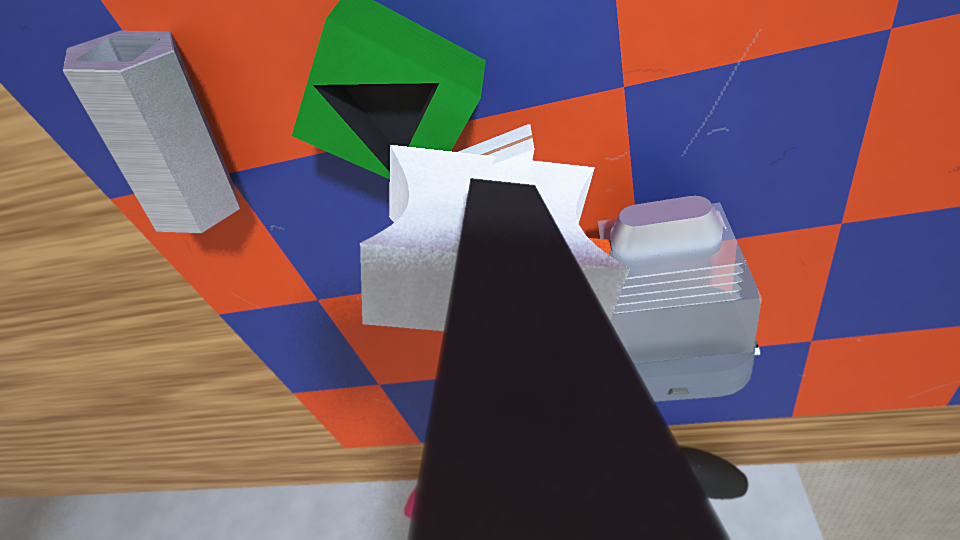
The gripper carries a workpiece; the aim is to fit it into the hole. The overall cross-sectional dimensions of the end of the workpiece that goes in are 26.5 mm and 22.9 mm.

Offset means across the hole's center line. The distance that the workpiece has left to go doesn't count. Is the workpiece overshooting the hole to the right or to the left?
right
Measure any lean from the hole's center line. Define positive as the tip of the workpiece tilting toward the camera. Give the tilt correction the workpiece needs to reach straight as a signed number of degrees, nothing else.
6
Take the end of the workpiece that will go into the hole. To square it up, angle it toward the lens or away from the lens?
Toward the lens
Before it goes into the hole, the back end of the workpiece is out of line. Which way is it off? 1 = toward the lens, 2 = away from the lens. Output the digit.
1
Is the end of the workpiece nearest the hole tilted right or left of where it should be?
left
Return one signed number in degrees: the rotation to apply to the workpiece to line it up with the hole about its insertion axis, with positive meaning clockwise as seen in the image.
21
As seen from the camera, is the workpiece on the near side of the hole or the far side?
far
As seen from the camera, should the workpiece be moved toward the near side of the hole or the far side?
near
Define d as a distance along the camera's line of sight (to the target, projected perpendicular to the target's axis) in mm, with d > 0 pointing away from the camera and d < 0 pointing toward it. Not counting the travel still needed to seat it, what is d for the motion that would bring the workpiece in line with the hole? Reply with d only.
-5.6
